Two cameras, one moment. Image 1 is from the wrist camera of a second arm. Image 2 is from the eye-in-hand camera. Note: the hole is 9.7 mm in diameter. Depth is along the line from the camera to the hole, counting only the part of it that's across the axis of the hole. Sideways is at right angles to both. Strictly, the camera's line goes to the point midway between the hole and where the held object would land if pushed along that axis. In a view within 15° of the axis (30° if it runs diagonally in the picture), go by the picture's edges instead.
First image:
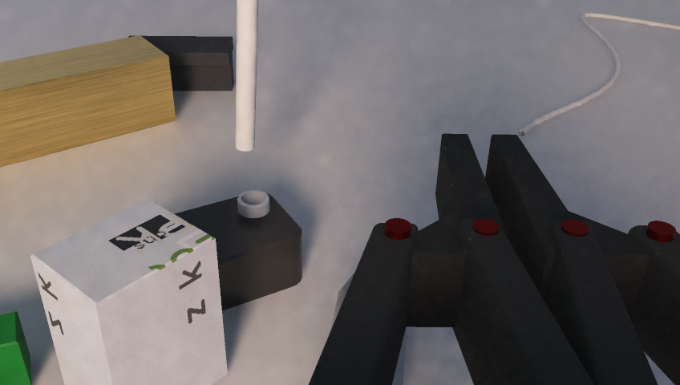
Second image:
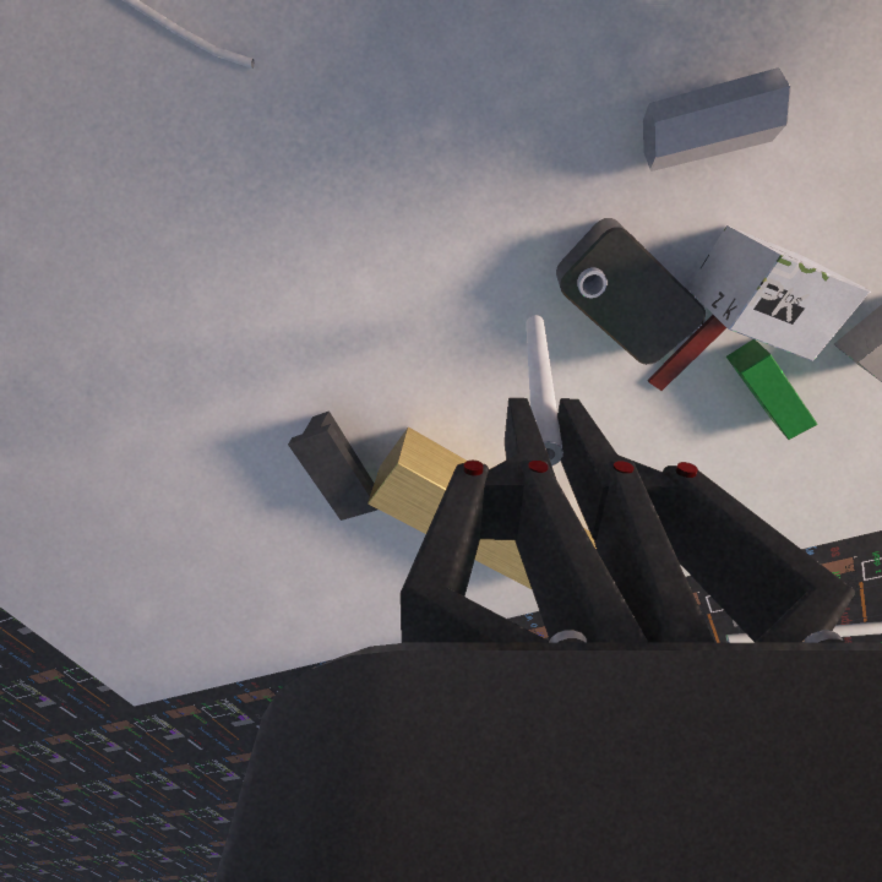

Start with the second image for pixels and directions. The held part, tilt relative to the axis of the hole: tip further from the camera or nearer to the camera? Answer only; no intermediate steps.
Further

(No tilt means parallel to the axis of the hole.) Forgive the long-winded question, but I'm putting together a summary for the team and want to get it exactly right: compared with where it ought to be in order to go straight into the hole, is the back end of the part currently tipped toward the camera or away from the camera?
Toward

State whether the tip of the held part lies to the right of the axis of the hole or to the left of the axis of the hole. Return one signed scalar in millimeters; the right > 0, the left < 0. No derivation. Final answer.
-30.8

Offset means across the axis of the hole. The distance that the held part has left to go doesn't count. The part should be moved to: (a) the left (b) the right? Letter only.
b

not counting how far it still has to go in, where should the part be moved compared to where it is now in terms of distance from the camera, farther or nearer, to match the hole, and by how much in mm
nearer, 5.5 mm

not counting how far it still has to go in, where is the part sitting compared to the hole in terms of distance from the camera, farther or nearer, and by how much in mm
farther, 5.5 mm
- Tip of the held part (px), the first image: (245, 146)
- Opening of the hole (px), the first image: (253, 198)
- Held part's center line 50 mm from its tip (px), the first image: (246, 36)
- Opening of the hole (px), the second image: (592, 284)
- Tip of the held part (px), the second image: (534, 323)
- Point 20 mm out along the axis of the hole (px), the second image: (599, 298)
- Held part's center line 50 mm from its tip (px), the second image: (538, 361)
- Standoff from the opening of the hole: 7.1 mm
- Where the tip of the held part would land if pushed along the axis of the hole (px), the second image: (534, 318)
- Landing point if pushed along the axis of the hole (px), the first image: (245, 160)
